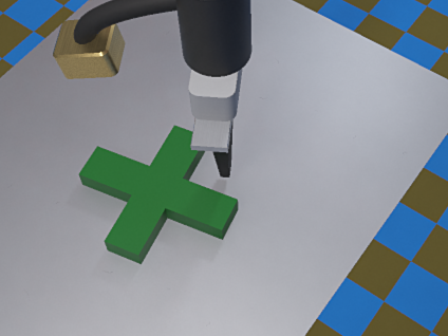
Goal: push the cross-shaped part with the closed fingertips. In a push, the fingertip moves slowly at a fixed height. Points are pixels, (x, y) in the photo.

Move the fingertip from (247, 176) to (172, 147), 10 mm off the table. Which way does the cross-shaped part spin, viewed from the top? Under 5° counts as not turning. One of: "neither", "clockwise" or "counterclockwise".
counterclockwise
